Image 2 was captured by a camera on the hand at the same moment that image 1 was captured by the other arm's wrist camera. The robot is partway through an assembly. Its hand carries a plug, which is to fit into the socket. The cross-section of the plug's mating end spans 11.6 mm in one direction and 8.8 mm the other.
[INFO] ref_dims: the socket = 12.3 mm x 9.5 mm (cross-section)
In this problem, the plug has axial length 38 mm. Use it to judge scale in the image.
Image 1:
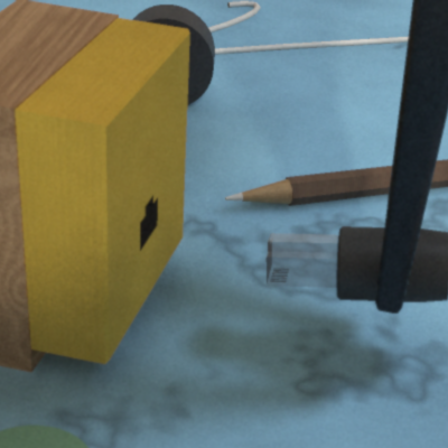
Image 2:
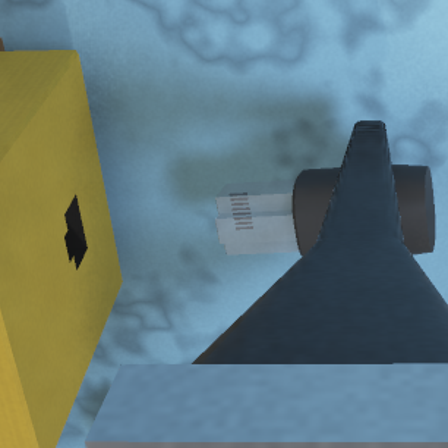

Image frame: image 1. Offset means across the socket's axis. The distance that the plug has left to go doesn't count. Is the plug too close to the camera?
No.
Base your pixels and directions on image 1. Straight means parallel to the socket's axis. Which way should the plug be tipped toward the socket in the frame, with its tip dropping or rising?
rising
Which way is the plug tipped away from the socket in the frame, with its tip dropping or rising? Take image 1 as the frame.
dropping
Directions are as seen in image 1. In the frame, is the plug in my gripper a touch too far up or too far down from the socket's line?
down
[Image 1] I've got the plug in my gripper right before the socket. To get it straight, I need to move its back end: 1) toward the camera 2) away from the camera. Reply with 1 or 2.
1
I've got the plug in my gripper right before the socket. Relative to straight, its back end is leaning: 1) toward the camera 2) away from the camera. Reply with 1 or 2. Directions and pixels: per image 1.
2
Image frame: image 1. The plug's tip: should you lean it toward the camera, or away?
away
